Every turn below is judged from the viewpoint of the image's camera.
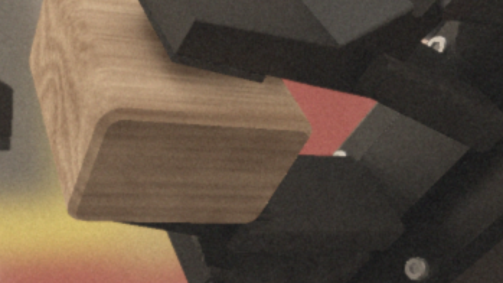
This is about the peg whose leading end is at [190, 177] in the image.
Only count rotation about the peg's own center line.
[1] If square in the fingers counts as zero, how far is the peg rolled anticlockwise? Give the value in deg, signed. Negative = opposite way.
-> +9
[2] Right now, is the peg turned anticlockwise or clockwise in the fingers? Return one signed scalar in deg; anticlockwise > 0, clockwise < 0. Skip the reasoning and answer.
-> +9
